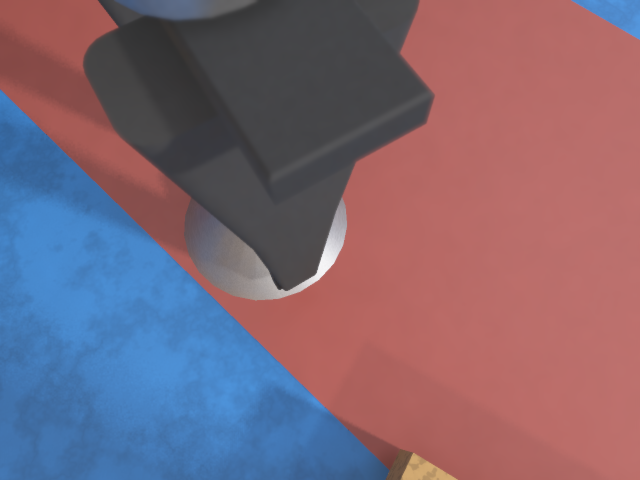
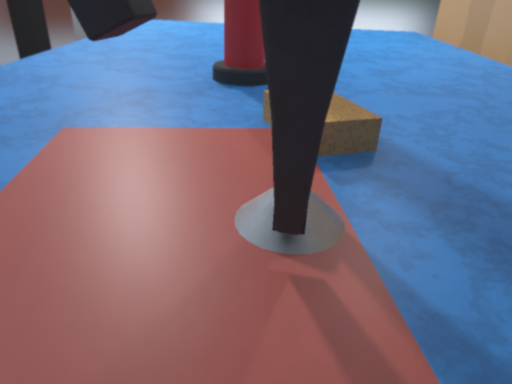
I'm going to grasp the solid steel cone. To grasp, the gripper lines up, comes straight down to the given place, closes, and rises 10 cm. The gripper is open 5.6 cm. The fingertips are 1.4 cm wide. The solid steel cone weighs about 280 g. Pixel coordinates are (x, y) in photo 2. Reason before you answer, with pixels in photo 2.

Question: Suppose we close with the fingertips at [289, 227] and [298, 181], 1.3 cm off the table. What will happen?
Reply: Way in: clear.
The fingers overlap it by 1.2 cm from their tips.
They meet a corner or a slope.
That's too steep for friction to hold.
Answer: It slips out of the fingers as they lift.
